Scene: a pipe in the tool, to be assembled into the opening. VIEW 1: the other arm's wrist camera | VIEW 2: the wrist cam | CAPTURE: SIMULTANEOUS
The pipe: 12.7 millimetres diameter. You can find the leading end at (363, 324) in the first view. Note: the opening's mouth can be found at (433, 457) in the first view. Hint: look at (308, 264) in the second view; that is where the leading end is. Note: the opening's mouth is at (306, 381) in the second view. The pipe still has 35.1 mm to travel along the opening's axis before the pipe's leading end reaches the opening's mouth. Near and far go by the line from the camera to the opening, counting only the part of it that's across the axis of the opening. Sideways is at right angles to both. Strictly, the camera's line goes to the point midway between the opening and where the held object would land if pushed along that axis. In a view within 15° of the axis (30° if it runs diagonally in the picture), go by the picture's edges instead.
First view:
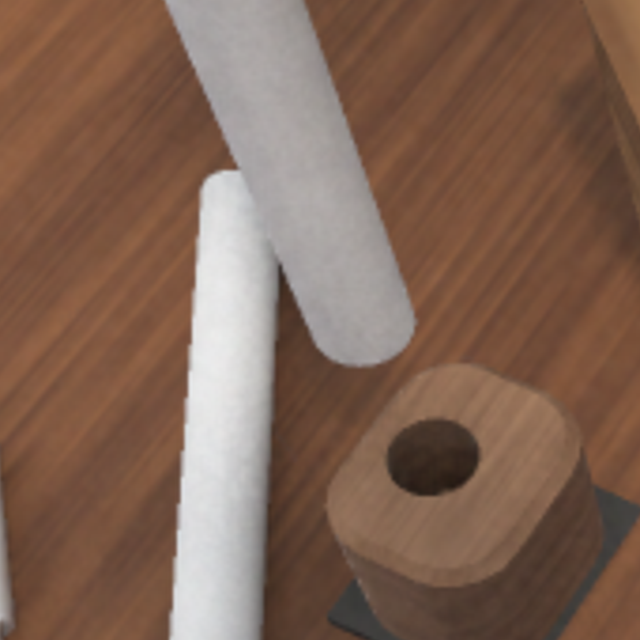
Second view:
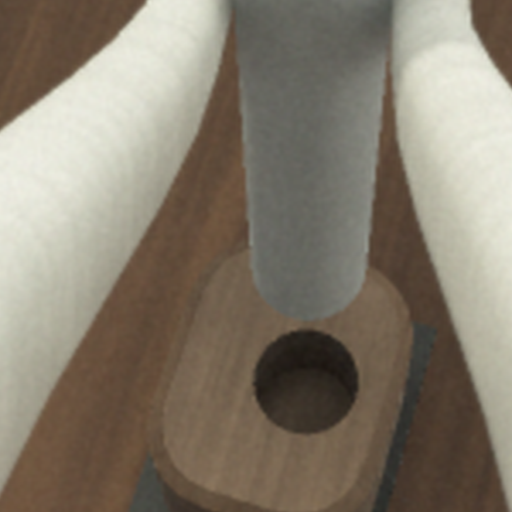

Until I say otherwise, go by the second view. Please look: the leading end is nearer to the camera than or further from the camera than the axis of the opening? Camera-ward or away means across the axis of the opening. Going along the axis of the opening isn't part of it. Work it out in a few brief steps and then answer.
The second view: leading end at (308, 264), opening at (306, 381)
The first view: leading end at (363, 324), opening at (433, 457)
Let g be the gap along the axis, d the offset away from the second view's camera, and s the offset to the right in the second view
s ≈ 0.1 mm
In the second view it looks 12.6 mm out along the axis: 0.25 g + 0.97 d = 12.6
In the first view it looks 17.9 mm out along the axis: 0.58 g - 0.68 d + 0.45 s = 17.9
Solving: g = 35.3 mm, d = 3.9 mm
Final answer: further
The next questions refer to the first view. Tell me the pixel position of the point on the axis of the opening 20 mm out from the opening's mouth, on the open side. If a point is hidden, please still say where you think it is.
(400, 372)
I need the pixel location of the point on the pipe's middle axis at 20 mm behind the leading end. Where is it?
(320, 216)
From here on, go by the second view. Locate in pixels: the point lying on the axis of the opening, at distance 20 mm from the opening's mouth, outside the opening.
(306, 336)
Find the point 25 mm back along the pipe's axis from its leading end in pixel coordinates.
(310, 184)
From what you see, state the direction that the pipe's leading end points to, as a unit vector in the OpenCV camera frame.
[-0.02, 0.48, 0.88]
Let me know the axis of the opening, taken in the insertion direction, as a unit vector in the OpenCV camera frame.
[-0.02, 0.48, 0.88]
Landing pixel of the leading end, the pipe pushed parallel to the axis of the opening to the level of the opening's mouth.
(307, 351)
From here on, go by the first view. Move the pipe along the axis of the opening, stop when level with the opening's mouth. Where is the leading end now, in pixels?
(424, 479)
